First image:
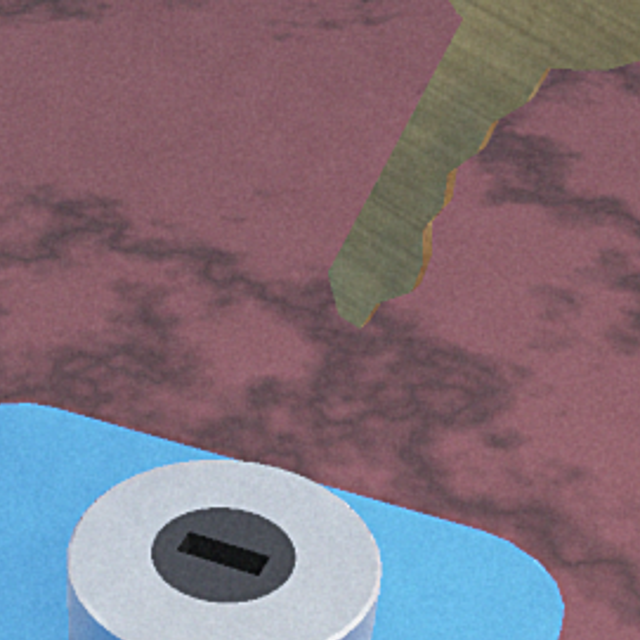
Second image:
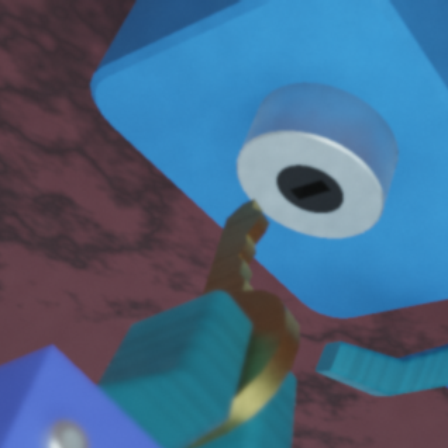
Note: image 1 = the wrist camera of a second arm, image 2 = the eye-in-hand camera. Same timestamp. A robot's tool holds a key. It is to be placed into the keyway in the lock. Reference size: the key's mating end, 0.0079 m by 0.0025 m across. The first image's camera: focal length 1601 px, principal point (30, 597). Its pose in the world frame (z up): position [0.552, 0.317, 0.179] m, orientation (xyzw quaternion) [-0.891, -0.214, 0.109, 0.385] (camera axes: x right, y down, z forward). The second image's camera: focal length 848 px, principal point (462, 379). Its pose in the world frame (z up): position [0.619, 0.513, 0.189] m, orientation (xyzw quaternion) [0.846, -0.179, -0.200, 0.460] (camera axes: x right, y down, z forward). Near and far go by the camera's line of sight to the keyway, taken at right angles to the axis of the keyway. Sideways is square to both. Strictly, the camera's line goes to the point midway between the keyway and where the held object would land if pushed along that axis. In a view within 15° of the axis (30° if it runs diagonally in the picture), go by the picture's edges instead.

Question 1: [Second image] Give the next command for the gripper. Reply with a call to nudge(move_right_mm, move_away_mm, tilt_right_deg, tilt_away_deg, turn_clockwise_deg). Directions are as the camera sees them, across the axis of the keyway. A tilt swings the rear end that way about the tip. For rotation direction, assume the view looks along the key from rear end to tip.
nudge(8.6, 13.6, -4, 20, -5)

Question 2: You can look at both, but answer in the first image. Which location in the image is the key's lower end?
(354, 317)

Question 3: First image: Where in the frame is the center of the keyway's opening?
(223, 553)

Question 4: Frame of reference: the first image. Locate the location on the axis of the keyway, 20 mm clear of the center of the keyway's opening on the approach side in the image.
(235, 382)

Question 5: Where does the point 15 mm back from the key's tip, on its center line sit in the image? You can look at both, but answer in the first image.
(431, 178)

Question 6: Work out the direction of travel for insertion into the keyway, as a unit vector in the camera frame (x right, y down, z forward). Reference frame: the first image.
[0.03, 0.73, 0.68]

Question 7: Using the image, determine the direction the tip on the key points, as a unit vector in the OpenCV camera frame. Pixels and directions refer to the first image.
[-0.32, 0.69, 0.66]

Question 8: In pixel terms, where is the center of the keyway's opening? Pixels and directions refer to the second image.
(310, 189)

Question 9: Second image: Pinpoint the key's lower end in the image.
(252, 206)

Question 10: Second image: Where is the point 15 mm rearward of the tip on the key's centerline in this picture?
(238, 256)

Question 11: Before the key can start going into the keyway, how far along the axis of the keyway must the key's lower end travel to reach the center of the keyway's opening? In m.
0.0194 m

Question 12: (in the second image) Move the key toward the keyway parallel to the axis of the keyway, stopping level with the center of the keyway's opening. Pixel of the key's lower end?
(284, 128)

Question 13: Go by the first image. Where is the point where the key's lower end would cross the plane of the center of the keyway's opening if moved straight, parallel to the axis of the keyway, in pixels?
(333, 481)

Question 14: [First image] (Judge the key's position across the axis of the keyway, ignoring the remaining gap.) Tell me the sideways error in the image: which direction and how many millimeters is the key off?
Right, 10.0 mm
